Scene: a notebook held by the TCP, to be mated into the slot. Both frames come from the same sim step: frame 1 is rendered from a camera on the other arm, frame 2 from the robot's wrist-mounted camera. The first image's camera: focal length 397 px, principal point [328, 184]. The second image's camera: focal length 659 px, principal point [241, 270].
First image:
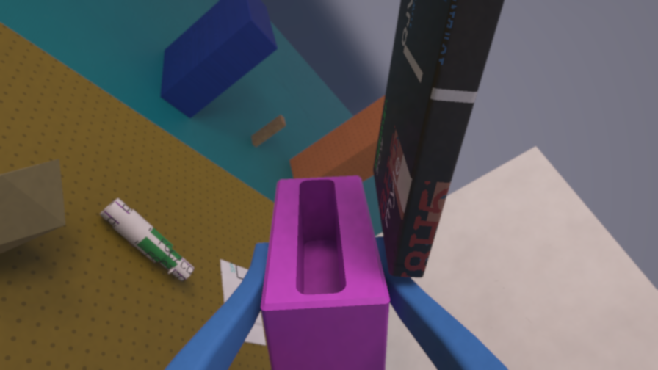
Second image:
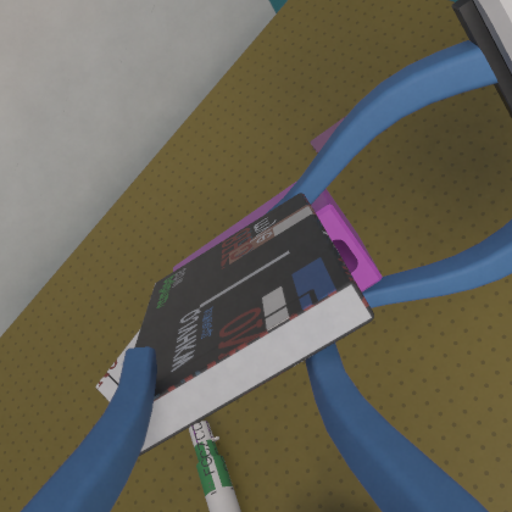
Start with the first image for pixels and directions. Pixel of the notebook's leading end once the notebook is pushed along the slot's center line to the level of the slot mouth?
[393, 222]
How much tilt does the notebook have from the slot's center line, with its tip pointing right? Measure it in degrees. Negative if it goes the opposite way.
-7
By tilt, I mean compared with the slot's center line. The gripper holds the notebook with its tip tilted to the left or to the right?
The tip is tilted to the left.
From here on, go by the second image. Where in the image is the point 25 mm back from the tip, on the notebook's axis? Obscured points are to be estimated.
[234, 268]
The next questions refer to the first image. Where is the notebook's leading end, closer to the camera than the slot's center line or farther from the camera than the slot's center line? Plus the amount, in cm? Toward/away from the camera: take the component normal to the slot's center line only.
0.30 cm farther
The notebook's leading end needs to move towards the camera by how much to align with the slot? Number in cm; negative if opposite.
0.30
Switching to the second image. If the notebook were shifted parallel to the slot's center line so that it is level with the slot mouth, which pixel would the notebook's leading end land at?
[233, 246]
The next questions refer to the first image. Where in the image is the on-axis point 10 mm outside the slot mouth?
[317, 205]
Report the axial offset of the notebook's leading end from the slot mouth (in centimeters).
0.45
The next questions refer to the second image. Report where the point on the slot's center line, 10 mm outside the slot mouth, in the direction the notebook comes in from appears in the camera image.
[277, 311]
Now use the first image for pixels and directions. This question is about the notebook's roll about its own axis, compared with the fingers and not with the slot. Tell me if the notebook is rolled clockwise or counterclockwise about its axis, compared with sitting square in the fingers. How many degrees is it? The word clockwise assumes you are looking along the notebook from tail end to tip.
30 degrees counterclockwise
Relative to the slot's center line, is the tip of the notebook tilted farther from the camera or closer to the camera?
Farther
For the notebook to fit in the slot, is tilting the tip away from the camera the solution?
No
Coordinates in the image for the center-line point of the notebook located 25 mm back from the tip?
[404, 161]
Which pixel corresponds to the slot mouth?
[318, 225]
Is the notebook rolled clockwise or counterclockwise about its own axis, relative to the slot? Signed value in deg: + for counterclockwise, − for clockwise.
-3
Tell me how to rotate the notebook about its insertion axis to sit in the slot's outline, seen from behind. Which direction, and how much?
Counterclockwise, 3 degrees
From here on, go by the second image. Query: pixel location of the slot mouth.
[275, 300]
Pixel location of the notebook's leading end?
[234, 250]
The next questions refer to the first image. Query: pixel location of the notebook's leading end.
[393, 213]
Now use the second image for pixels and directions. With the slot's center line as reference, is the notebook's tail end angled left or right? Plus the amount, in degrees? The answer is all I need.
1 degree left
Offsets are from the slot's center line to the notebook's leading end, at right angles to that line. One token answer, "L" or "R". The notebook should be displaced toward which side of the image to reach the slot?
R
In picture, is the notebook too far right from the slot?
No
